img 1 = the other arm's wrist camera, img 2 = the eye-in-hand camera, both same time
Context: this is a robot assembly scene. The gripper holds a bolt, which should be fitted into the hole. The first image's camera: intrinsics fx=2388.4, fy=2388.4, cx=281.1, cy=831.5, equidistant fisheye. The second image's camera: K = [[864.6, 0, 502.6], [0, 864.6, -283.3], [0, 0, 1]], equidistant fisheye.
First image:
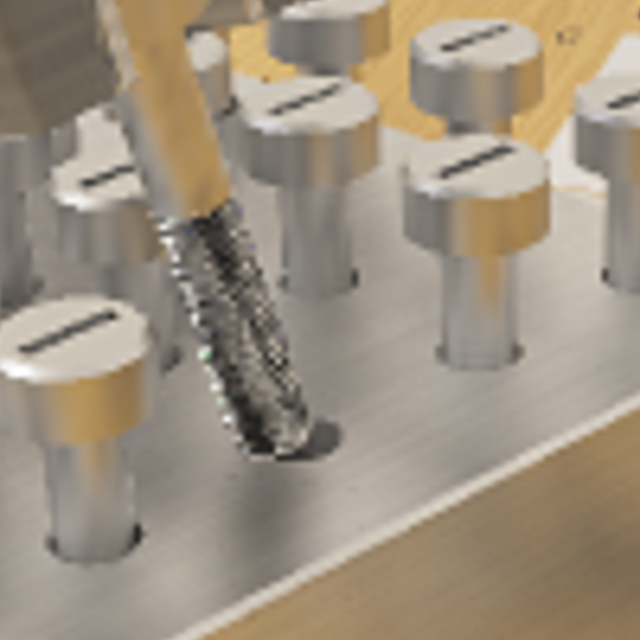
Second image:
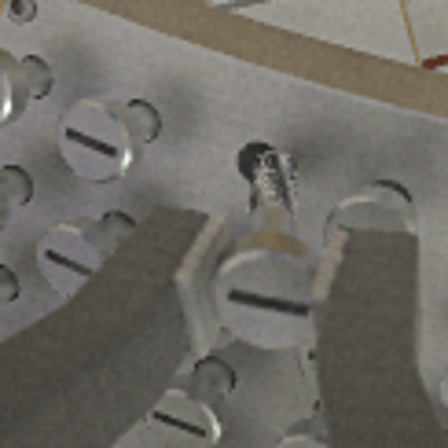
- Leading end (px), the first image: (273, 434)
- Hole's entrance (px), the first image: (298, 439)
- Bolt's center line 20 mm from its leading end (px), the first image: (217, 272)
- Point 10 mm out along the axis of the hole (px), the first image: (292, 349)
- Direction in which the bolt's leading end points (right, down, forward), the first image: [0.25, 0.64, 0.73]
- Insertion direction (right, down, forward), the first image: [0.06, 0.77, 0.63]
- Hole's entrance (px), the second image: (259, 163)
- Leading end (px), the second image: (275, 168)
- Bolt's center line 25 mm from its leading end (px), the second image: (272, 217)
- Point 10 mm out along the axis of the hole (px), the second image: (243, 176)
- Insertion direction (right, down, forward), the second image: [0.01, 0.25, 0.97]
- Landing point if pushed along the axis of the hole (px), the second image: (278, 165)
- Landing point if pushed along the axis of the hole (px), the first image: (274, 456)
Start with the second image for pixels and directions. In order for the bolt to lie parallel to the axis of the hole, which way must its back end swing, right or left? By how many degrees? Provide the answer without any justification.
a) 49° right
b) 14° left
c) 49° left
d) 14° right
b
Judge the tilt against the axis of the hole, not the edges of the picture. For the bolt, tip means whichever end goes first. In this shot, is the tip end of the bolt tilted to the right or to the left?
It's tilted to the left.
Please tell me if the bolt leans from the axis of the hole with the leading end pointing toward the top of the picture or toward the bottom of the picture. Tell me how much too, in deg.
4° up
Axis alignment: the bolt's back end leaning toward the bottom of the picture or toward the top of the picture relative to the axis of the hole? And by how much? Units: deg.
4° down
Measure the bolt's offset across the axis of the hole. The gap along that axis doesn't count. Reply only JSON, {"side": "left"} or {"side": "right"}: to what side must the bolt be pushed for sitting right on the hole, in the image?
{"side": "left"}
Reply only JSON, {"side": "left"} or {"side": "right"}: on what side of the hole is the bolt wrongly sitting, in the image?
{"side": "right"}
